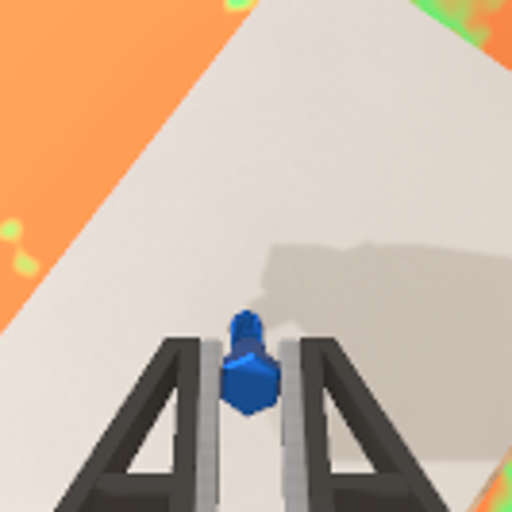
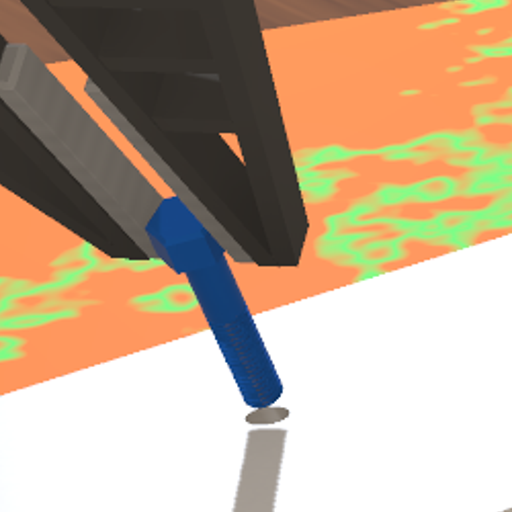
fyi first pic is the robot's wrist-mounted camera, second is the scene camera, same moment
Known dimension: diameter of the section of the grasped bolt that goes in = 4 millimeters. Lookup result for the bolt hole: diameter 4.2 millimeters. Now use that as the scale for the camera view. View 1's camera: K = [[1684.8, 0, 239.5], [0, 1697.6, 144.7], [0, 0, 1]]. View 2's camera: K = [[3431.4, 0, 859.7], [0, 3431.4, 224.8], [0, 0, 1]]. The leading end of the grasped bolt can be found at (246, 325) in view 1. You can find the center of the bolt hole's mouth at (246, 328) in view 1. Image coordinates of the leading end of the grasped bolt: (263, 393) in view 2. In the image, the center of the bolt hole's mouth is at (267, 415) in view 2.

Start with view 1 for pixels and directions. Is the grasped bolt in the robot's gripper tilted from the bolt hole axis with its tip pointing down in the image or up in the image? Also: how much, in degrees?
up, 25°
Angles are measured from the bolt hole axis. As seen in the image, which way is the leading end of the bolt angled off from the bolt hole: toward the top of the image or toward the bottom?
top
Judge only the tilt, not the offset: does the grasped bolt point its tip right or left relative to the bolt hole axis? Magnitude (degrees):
left, 1°
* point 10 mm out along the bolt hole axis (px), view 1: (246, 315)
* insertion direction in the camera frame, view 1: [0.00, 0.26, 0.96]
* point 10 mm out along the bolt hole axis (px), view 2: (252, 317)
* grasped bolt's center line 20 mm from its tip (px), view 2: (196, 246)
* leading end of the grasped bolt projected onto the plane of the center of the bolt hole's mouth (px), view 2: (267, 415)
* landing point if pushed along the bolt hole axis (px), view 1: (246, 328)
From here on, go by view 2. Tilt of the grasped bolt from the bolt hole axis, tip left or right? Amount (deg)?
right, 11°
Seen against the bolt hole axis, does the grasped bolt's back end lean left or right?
left
